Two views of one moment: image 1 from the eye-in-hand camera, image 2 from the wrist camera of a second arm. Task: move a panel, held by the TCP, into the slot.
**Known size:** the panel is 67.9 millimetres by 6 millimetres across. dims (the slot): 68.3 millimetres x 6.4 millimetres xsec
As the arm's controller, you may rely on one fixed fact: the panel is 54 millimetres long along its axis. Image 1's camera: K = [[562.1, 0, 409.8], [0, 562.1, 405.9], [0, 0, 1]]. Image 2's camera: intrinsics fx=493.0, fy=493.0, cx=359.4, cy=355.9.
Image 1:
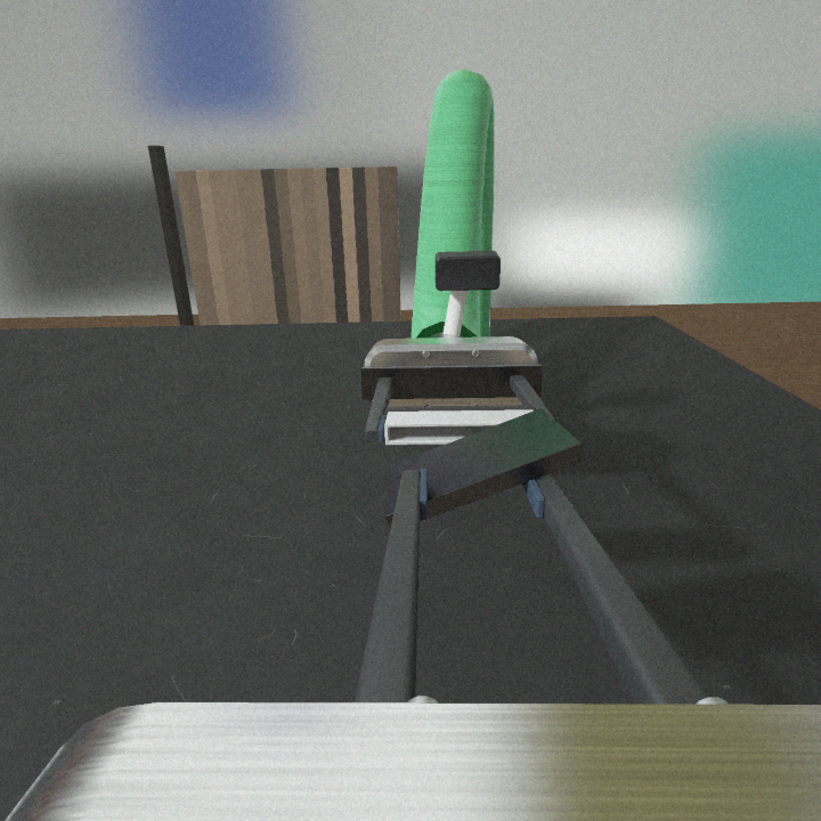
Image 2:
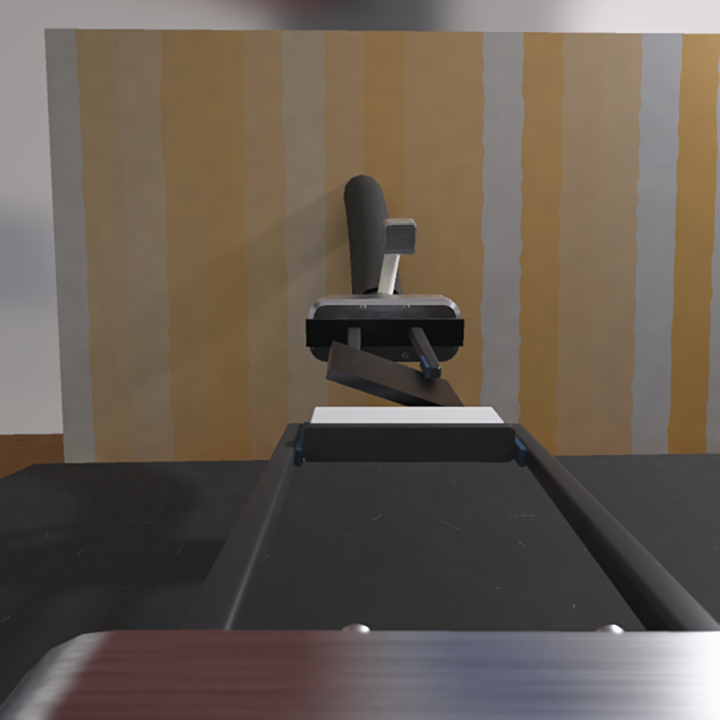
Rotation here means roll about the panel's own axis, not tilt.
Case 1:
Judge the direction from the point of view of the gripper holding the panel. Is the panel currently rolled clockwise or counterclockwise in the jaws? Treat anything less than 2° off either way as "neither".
Counterclockwise
